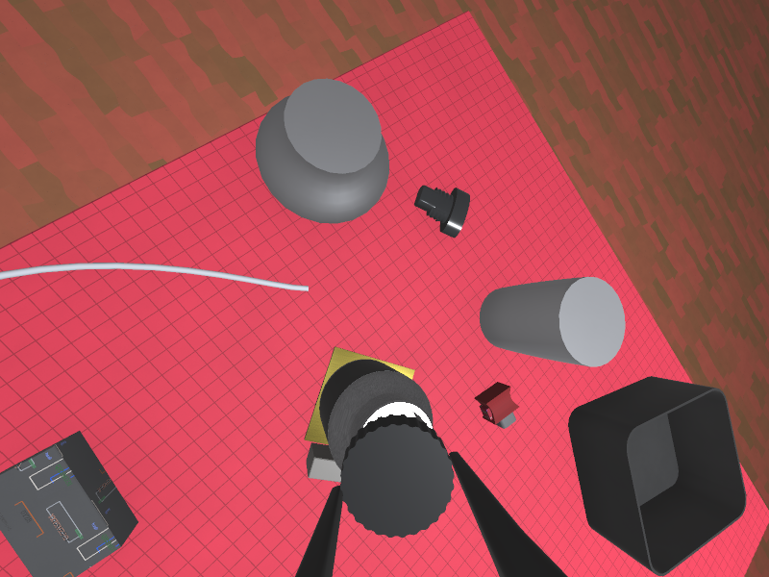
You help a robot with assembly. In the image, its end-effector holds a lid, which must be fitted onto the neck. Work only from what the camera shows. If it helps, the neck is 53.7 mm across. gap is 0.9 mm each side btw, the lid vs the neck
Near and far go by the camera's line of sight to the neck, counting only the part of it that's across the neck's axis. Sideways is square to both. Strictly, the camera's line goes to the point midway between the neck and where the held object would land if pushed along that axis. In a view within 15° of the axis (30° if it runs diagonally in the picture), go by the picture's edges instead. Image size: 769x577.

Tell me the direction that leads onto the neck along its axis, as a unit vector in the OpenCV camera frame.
[-0.31, 0.07, 0.95]
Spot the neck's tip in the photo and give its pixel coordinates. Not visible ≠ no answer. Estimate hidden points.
[397, 444]
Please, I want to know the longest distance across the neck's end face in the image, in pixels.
87 px
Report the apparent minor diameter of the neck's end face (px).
73 px
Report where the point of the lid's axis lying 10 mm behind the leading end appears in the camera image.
[397, 478]
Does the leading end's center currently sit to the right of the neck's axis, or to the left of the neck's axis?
Left
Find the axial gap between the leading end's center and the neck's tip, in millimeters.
20.4 mm
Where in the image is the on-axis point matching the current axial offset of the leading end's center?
[409, 459]
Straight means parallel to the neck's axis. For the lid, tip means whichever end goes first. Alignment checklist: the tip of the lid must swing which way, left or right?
left
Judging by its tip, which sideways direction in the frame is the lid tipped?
Right
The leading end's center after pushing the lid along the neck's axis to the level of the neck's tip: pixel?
[384, 450]
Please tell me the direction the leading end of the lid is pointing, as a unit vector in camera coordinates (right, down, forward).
[-0.03, -0.01, 1.00]
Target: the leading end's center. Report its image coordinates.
[396, 467]
